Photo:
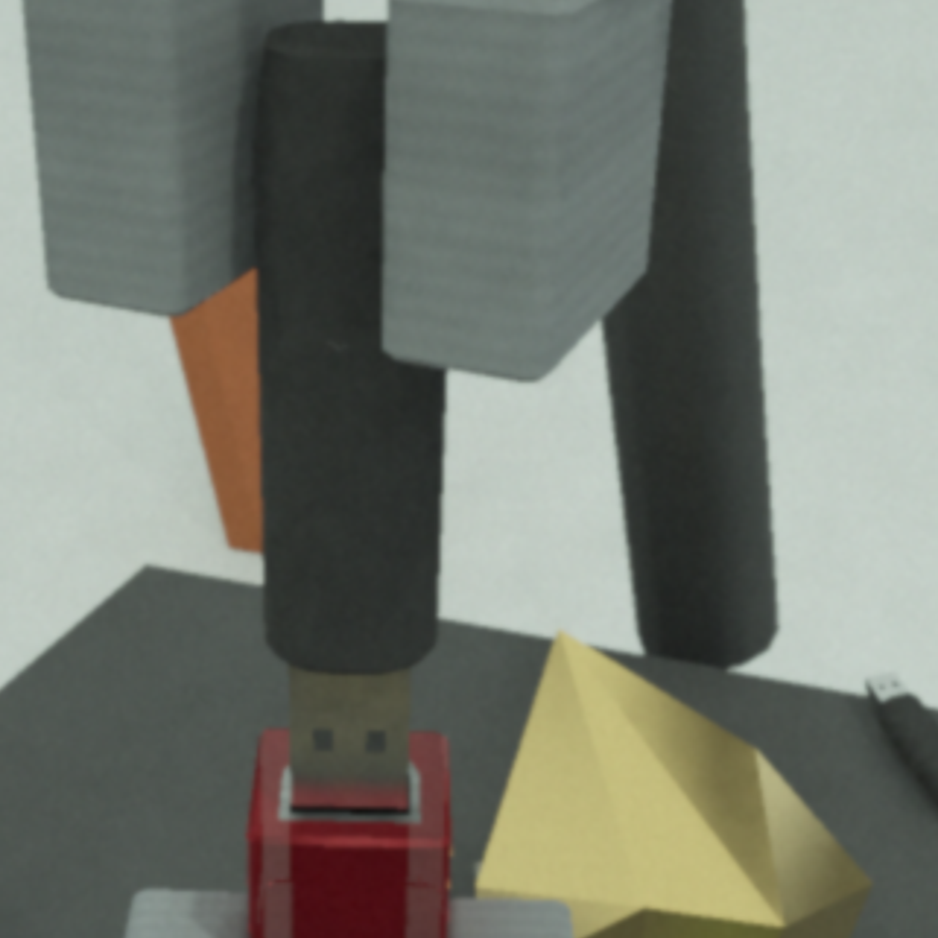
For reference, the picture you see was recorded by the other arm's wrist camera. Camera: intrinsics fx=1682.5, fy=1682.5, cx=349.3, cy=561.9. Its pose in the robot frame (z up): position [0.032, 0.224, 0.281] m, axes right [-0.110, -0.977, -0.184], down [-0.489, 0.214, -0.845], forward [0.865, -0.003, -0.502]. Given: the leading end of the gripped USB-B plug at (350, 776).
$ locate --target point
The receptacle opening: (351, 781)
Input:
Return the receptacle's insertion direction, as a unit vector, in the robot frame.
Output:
[0.00, 0.19, -0.98]
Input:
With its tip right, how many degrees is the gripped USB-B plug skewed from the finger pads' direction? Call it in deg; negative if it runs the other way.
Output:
0
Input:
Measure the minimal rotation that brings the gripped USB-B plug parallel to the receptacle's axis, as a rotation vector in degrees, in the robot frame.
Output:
[0, 0, 0]
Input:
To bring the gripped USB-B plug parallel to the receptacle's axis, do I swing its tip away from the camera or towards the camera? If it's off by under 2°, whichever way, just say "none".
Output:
none
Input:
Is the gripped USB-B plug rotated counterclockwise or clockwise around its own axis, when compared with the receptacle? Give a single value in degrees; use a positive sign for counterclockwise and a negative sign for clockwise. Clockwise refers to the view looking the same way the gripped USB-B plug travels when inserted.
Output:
0
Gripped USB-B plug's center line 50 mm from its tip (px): (355, 52)
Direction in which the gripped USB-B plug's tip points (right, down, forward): [-0.01, 0.87, 0.49]
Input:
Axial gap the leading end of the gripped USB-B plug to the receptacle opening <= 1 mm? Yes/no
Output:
Yes
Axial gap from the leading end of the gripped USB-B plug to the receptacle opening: 0.4 mm
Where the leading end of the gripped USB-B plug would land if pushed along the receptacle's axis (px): (350, 781)
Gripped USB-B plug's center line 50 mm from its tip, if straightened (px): (355, 52)
